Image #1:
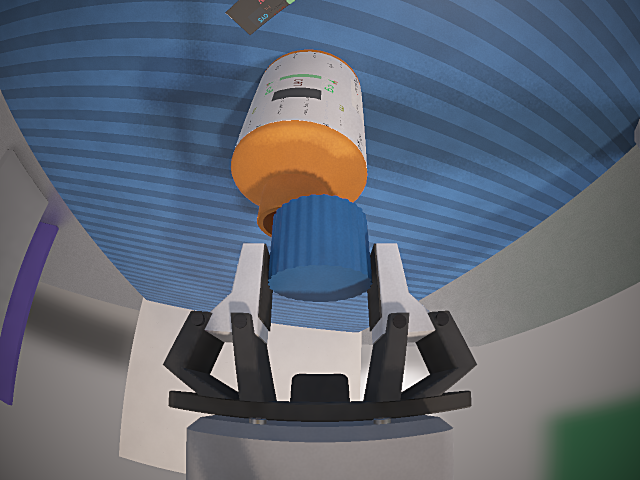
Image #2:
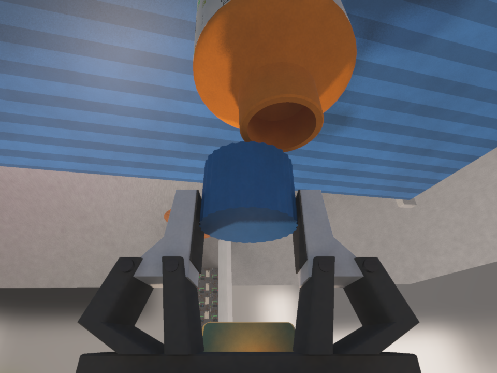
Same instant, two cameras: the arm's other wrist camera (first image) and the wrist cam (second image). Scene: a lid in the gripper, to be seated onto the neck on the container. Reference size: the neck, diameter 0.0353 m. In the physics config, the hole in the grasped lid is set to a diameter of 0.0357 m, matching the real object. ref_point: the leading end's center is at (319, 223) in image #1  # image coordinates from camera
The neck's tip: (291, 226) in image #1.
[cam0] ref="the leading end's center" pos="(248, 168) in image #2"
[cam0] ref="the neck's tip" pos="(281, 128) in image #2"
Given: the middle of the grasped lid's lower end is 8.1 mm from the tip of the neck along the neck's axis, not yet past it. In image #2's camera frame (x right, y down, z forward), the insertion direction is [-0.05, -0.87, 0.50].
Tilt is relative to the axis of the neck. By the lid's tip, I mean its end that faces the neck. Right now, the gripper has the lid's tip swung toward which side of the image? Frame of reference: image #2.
Right

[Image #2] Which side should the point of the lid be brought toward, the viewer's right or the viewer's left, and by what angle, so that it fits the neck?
The viewer's left, 3°

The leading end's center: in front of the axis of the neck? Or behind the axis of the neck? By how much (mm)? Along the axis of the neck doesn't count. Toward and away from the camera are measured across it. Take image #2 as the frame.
Behind, 15.3 mm

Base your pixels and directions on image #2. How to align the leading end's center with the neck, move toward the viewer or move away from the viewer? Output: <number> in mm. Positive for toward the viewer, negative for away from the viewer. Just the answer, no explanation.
15.3

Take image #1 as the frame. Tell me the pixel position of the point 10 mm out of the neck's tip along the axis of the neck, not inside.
(289, 244)

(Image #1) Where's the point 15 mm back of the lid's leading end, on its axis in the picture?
(319, 254)

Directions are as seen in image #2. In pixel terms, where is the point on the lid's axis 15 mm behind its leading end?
(248, 198)

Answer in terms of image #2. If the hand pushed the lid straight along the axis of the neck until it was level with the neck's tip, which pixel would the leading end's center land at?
(247, 154)

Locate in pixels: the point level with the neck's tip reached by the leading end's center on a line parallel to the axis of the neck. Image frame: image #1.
(320, 207)
